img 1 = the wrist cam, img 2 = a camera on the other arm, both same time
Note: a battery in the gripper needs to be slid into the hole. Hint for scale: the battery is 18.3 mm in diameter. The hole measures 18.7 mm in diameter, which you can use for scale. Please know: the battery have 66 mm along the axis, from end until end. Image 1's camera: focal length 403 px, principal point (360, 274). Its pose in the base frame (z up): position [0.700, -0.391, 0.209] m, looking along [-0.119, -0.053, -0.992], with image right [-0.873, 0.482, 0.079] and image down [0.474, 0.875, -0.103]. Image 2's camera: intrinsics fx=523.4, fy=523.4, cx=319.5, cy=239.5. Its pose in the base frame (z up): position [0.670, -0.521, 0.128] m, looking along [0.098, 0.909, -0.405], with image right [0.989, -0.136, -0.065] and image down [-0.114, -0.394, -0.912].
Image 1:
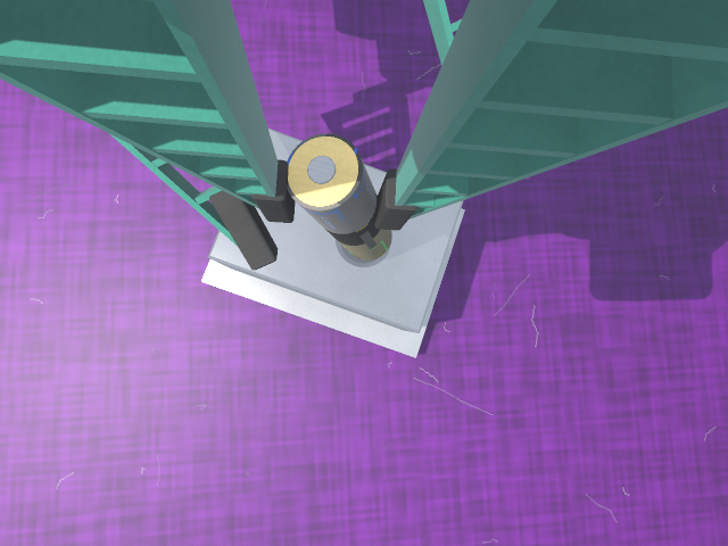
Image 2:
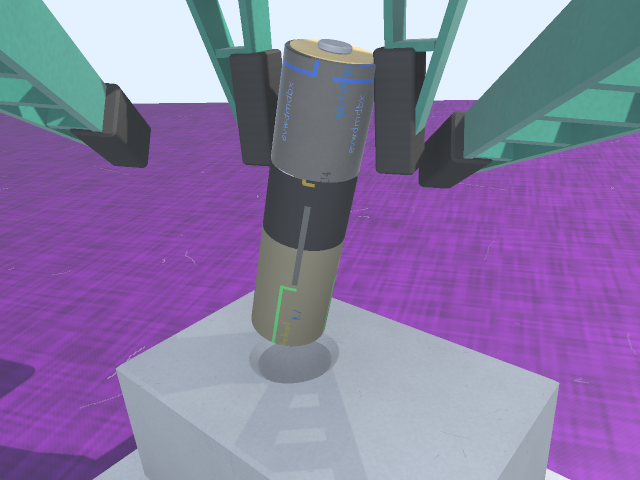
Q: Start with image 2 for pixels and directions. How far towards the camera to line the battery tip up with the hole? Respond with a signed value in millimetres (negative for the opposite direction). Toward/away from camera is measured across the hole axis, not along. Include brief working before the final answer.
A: Leading end at (288, 321), hole at (294, 353)
Gap along the axis ≈ 9.0 mm
Pushed straight in, it lands at (291, 351)
Its miss has a component of 2.5 px further from the camera
Scale that way ≈ 2.36 px/mm
Offset = 2.5 / 2.36 = 1.1 mm
Final answer: 1.1
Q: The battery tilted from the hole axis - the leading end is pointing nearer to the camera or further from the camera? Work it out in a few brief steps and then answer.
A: If it were straight, the battery would be seen about 58° from end-on
It's seen about 50° from end-on
Its top leans 58 - 50 = 8° nearer to the camera, so its leading end points further from the camera
Final answer: Further
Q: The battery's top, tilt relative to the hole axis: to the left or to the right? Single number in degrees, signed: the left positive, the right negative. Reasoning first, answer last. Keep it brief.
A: Leading end at (288, 321)
50 mm back along its center line: (321, 128)
If it were straight, that would be at (267, 117)
The difference has a component of 51.4 px to the right
At about 4.92 px/mm, that's 51.4 / 4.92 = 10.4 mm
Its top leans asin(10.4 / 50) = 12° that way, so its leading end points to the left
Final answer: -12
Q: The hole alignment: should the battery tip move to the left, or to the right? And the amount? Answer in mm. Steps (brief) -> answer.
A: Leading end at (288, 321), hole at (294, 353)
Gap along the axis ≈ 9.0 mm
Pushed straight in, it lands at (291, 351)
Its miss has a component of 2.4 px to the left
Scale that way ≈ 3.97 px/mm
Offset = 2.4 / 3.97 = 0.6 mm
Final answer: Right, 0.6 mm
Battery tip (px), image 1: (368, 236)
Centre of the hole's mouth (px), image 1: (363, 239)
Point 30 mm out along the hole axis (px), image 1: (371, 222)
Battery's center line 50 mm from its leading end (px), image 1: (337, 193)
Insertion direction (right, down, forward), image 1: [-0.08, 0.10, 0.99]
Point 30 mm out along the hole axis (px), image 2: (283, 245)
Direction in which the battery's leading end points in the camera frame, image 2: [-0.16, 0.84, 0.51]
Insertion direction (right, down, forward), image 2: [0.06, 0.91, 0.40]
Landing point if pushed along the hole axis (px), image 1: (366, 241)
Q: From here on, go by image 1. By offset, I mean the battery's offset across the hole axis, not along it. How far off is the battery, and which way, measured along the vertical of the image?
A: 0.7 mm toward the bottom
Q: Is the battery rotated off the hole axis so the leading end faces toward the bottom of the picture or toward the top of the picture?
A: Down
